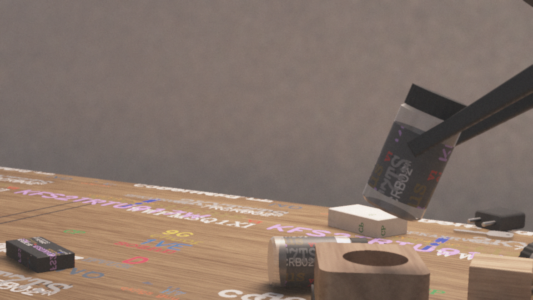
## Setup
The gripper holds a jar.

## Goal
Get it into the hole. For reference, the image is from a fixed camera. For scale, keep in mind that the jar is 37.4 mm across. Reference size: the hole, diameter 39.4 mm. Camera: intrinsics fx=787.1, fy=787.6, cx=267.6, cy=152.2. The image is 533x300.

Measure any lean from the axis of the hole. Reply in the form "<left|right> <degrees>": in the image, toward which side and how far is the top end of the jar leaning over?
right 20.6

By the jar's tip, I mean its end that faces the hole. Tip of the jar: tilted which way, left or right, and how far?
20.6° to the left

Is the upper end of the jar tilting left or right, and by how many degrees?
Right, 20.6 degrees

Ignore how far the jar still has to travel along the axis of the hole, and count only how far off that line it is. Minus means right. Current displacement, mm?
-7.7 mm

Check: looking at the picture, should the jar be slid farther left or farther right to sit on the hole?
Farther left

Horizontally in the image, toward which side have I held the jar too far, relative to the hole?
The right.
